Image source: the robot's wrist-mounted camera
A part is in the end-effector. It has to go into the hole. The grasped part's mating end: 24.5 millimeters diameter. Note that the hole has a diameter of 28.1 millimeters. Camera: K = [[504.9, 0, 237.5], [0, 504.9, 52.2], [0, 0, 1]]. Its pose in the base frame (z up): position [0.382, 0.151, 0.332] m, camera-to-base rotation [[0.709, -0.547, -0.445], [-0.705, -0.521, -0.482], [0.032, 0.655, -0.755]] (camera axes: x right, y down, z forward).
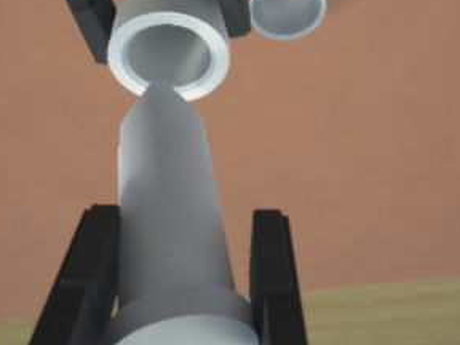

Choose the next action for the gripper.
Swing the part's back end 7.2° left and 8.6° farther from the camera, pivoting on its leading end. Move the part 2.5 mm right and 6.2 mm closer to the camera. Then push it straight in.
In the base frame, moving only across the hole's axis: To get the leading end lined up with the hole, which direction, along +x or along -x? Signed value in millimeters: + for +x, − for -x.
6.5
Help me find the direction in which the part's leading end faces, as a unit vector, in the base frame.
[-0.19, 0.02, -0.98]
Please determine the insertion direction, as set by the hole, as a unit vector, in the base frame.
[0.00, 0.00, -1.00]
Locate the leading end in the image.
(158, 86)
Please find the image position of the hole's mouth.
(169, 60)
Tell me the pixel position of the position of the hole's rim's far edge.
(165, 90)
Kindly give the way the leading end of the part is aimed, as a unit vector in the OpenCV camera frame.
[-0.18, -0.55, 0.82]
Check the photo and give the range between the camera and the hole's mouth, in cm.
16.8 cm
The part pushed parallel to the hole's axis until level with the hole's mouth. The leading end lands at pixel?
(160, 73)
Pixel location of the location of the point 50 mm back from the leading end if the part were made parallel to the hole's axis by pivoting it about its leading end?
(141, 225)
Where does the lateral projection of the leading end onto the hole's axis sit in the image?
(167, 73)
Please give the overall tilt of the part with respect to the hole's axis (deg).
11.2°
